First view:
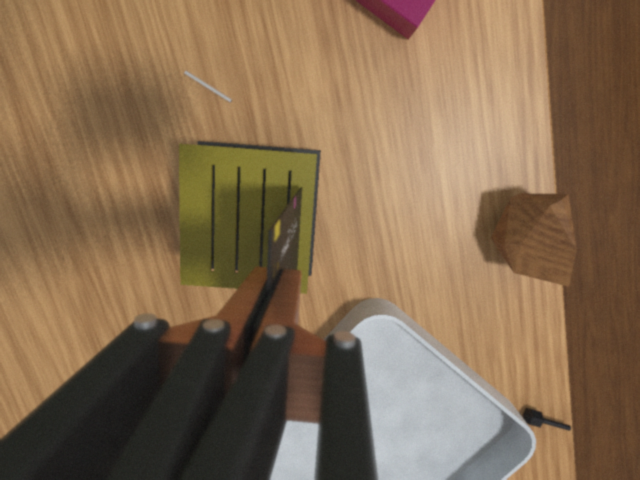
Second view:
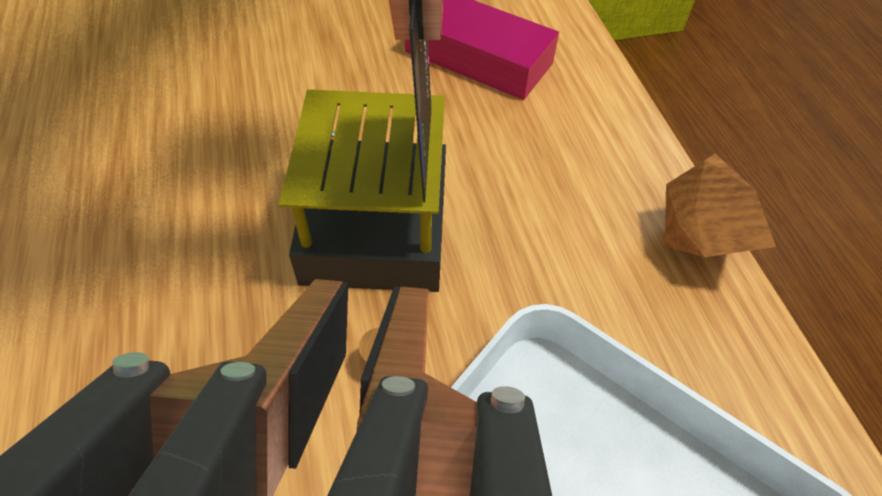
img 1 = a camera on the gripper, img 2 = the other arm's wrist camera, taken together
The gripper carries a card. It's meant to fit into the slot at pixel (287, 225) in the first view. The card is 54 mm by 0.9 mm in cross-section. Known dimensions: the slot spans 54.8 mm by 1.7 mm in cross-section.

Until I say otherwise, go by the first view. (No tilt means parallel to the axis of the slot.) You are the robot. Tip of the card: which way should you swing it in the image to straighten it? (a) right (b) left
b
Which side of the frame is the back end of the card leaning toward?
Left
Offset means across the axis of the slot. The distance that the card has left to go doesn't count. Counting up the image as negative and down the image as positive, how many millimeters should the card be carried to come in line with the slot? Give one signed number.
-7.0 mm
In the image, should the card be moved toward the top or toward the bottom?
Top
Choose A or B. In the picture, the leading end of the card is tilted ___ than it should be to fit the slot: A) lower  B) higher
B
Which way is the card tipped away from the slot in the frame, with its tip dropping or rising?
rising
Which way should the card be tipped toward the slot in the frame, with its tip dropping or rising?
dropping
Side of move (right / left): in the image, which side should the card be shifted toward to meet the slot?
Left
